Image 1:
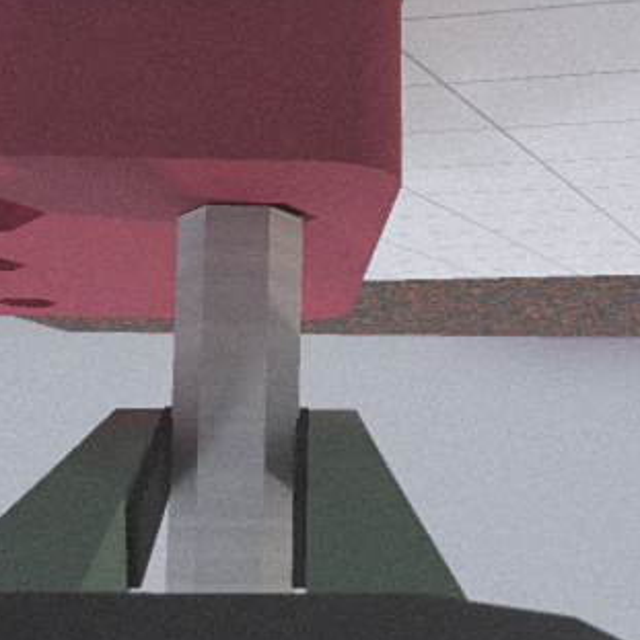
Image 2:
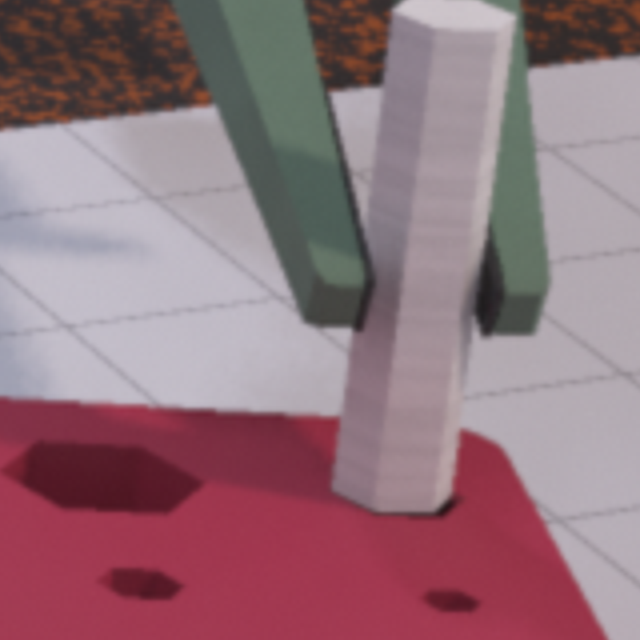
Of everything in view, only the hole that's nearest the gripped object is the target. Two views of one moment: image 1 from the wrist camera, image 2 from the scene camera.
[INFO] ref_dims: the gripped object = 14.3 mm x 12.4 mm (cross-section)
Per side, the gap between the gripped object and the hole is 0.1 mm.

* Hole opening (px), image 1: (247, 216)
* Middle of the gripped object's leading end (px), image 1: (240, 218)
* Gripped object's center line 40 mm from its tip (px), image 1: (230, 571)
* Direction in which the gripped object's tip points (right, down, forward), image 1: [0.01, -0.99, 0.17]
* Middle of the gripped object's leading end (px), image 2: (391, 491)
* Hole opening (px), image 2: (398, 494)
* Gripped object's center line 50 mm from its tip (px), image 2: (444, 86)
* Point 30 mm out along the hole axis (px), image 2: (432, 254)
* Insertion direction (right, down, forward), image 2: [-0.08, 0.93, 0.36]
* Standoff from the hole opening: 0.2 mm
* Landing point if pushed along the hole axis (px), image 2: (391, 493)
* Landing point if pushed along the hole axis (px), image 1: (240, 216)

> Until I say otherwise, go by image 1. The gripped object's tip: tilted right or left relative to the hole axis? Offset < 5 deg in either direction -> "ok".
ok

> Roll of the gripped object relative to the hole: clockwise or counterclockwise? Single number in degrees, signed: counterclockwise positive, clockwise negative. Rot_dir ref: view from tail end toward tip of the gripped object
2
